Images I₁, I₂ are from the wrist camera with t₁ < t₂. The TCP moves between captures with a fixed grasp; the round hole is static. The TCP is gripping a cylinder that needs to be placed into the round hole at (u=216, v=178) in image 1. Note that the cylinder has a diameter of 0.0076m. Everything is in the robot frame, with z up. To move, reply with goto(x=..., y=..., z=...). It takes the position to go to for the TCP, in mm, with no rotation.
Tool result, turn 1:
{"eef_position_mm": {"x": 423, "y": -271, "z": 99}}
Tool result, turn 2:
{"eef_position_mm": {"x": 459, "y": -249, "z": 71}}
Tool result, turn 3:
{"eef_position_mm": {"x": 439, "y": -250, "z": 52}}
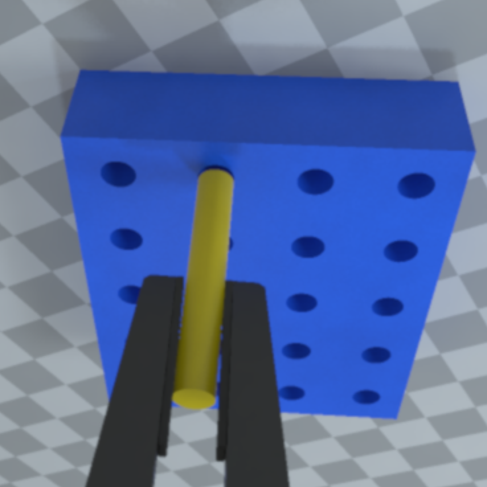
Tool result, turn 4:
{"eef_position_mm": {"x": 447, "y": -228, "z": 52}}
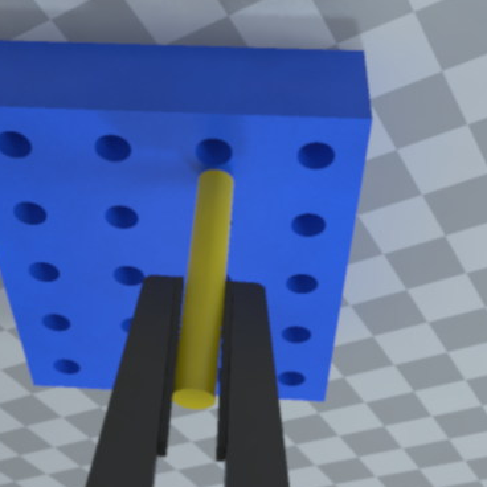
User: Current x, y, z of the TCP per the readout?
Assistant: {"x": 447, "y": -228, "z": 52}
